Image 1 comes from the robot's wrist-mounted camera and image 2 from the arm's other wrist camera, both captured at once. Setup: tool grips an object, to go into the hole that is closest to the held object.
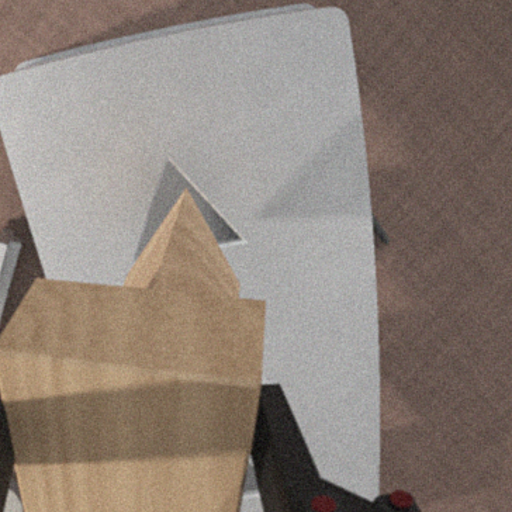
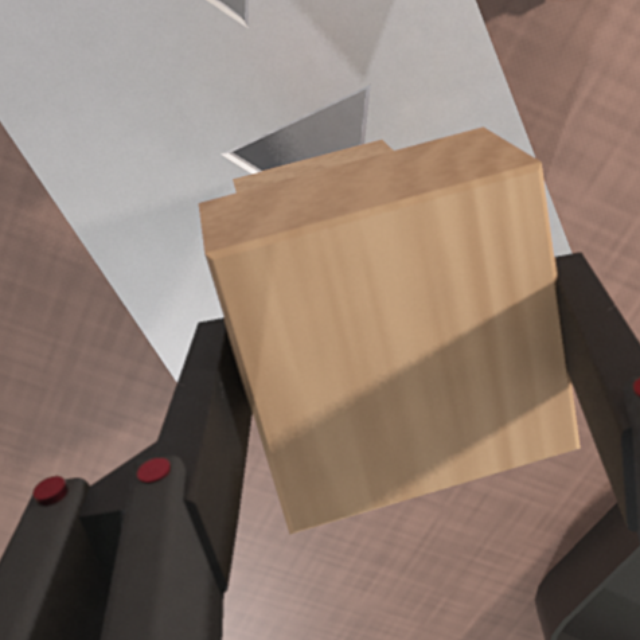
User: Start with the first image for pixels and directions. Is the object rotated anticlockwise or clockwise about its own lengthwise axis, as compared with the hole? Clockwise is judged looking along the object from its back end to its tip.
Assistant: Clockwise
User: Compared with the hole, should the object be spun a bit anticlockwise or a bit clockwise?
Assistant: anticlockwise
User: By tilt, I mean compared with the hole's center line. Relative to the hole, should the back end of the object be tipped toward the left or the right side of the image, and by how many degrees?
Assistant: Toward the right side, 10.2 degrees
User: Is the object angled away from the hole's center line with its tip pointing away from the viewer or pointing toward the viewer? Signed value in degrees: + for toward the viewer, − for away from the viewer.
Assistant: 4.2
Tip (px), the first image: (184, 249)
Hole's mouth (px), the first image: (182, 222)
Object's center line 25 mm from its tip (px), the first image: (173, 287)
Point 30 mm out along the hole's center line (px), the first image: (185, 253)
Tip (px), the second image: (317, 200)
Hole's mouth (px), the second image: (315, 160)
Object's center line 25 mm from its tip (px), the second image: (333, 229)
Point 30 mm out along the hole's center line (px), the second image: (316, 201)
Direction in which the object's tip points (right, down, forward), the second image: [-0.17, -0.36, 0.92]
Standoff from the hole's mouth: 28.2 mm
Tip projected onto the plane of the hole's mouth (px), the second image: (316, 162)
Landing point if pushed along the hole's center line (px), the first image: (181, 220)
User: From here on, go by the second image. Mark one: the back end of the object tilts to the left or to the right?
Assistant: right
